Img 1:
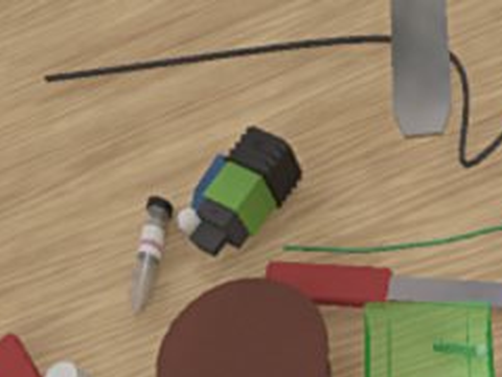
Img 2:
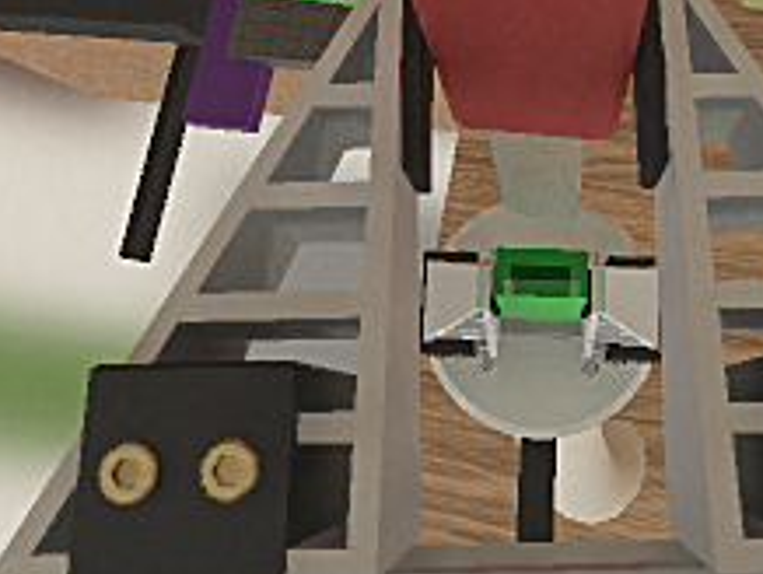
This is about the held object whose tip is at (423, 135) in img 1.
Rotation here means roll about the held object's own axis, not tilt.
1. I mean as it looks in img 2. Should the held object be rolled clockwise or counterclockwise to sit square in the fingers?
Counterclockwise

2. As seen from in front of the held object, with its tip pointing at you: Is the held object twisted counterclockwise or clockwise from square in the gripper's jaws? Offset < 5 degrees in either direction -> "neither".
Counterclockwise

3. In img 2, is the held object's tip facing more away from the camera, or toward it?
Away

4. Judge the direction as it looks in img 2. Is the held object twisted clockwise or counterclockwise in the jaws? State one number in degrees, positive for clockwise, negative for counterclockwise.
+7
